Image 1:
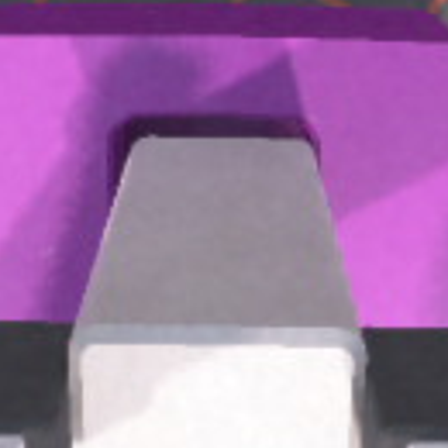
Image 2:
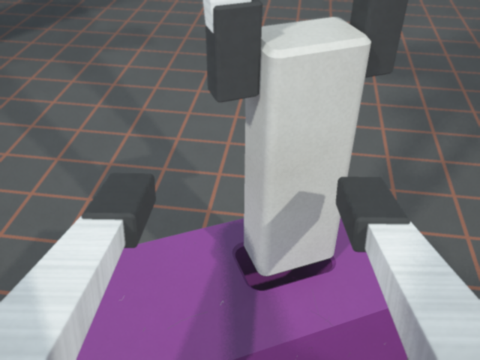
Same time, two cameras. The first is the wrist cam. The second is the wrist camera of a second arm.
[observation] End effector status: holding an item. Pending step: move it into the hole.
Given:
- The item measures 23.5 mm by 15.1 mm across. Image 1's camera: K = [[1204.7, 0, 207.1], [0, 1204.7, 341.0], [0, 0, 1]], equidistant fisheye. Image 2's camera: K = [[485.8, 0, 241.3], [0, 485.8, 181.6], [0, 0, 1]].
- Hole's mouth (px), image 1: x=212, y=185
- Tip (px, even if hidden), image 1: x=221, y=192
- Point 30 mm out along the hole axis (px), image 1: x=210, y=261
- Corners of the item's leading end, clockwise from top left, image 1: x=140, y=143, x=305, y=146, x=301, y=240, x=140, y=238
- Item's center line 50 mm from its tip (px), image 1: x=218, y=344
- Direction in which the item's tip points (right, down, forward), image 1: [0.02, -0.39, 0.92]
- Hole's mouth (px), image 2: x=283, y=256
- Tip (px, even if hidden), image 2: x=288, y=251
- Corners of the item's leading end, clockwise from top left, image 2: x=246, y=245, x=310, y=228, x=330, y=256, x=263, y=276
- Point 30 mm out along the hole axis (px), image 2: x=291, y=176
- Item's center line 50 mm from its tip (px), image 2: x=302, y=97
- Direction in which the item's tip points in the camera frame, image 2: [-0.01, 0.79, 0.61]
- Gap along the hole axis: 2.3 mm
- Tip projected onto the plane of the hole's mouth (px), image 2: x=287, y=256
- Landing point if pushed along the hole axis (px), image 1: x=221, y=187

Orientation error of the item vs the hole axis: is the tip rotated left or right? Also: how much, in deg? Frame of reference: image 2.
0°

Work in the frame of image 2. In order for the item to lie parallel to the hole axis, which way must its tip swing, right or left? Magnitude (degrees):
0°

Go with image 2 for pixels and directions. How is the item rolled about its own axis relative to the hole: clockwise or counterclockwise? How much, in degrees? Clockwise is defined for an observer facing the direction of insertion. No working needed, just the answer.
0°

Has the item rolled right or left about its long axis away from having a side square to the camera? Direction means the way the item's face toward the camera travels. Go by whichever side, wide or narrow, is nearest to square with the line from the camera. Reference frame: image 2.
Right

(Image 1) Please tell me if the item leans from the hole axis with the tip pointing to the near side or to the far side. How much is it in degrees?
0°

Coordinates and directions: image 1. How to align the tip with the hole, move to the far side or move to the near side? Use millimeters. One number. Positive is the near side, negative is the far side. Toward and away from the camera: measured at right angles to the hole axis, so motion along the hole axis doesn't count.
0.3

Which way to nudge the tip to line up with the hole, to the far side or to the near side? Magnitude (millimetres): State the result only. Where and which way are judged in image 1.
Near side, 0.3 mm
